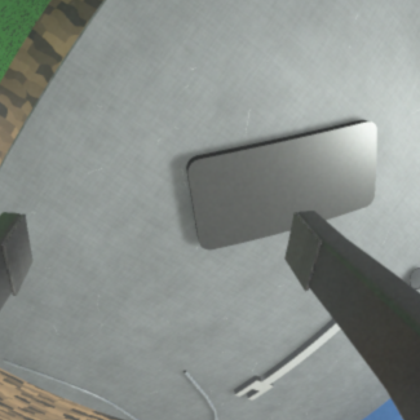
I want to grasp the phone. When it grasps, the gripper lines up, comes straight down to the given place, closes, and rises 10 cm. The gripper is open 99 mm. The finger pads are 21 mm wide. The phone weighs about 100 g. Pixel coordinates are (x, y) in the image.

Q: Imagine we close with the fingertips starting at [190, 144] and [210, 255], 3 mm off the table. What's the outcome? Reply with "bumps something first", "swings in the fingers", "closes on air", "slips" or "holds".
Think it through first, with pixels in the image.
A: Way in: clear.
The fingers overlap it by 7 mm from their tips.
Width at the pads: 78 mm
Once gripped, the pads press on it head-on.
Weight: about 100 g
Center of mass: [292, 184], 75 mm horizontally from the middle of where it's gripped
The pads can hold that.
Answer: holds
